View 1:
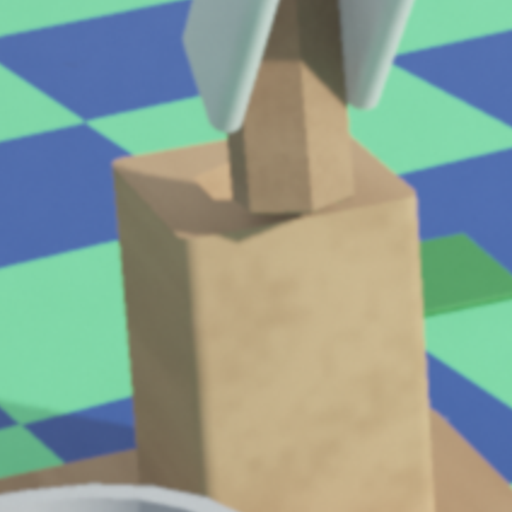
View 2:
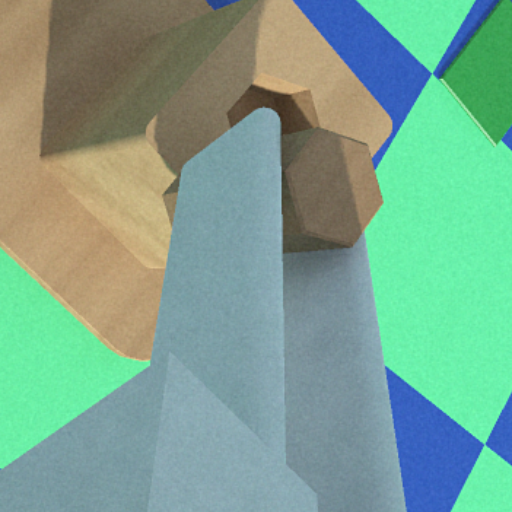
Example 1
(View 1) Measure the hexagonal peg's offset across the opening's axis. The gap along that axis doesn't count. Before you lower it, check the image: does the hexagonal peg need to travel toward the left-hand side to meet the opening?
Yes
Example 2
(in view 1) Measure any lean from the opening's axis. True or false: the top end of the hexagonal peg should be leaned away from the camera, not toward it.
False
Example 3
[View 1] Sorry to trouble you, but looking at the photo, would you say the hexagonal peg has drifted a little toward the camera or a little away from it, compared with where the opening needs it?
toward
